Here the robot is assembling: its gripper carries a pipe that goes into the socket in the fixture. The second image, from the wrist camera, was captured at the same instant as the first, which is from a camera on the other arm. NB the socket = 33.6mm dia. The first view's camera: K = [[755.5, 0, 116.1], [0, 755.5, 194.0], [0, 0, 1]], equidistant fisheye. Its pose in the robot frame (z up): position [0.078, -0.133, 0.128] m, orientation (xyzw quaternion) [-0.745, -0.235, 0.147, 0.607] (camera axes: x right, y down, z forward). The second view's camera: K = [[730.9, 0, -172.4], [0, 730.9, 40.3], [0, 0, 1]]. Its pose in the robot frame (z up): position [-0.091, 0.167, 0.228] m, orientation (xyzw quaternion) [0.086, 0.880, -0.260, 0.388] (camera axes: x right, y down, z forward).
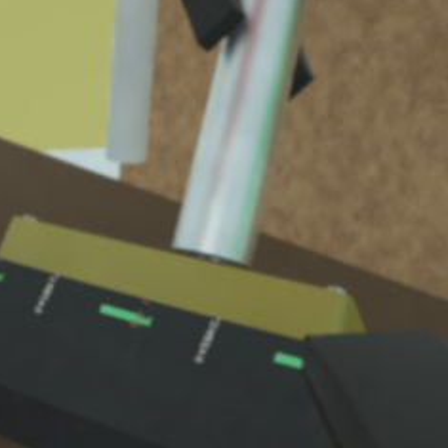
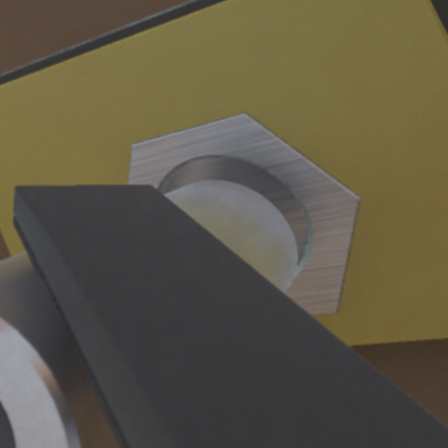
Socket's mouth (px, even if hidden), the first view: (201, 294)
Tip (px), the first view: (210, 258)
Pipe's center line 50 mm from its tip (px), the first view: (241, 130)
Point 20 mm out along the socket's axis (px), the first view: (219, 244)
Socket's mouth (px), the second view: (227, 223)
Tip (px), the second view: (222, 245)
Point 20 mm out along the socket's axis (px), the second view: (209, 254)
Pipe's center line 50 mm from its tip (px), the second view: (148, 296)
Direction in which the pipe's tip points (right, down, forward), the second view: [0.67, 0.02, 0.74]
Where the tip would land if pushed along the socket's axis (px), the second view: (234, 223)
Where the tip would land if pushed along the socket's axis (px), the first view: (198, 293)
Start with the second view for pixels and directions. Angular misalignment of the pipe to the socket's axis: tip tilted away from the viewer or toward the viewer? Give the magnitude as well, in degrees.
Away, 8°
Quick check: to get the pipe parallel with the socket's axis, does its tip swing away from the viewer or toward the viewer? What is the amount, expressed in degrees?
Toward, 8°
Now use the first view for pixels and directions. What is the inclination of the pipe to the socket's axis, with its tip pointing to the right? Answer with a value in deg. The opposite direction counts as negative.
5
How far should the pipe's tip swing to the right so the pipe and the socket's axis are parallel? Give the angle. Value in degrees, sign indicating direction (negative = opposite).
-5
